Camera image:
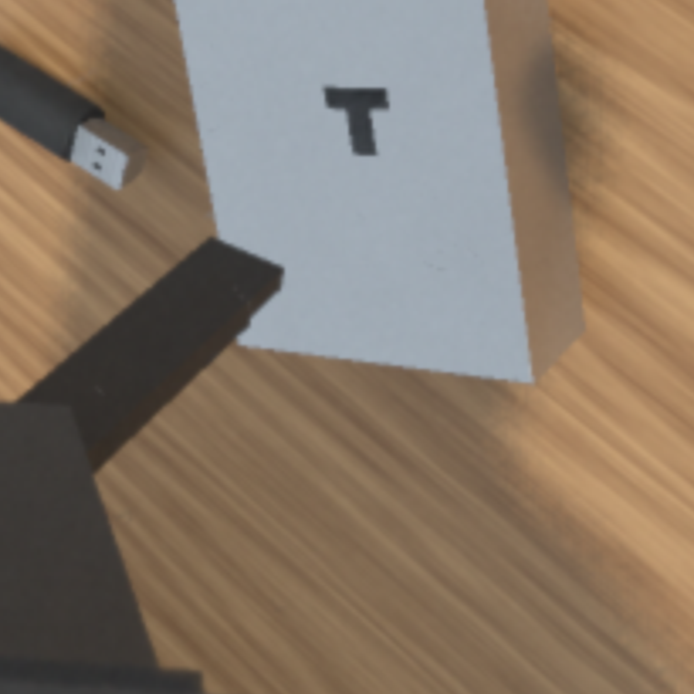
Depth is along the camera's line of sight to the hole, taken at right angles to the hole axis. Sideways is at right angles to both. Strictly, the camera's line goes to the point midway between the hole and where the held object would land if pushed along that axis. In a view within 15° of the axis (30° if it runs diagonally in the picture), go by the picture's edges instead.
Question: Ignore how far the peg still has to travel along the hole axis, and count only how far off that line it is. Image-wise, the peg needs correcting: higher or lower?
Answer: Higher
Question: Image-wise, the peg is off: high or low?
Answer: Low
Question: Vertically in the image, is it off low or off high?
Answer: Low
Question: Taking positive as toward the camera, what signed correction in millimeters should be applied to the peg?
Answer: -8 mm
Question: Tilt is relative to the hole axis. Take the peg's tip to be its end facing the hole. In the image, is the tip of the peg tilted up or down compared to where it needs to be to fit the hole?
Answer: up
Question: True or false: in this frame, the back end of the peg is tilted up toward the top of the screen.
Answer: False
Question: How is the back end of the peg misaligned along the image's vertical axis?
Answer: Tilted down
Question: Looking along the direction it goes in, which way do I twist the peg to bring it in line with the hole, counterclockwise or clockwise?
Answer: Twist it 22° counterclockwise.
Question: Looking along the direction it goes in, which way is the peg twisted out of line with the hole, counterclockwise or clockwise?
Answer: It's twisted 22° clockwise out of line.
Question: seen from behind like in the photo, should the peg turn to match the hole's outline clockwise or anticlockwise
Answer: anticlockwise
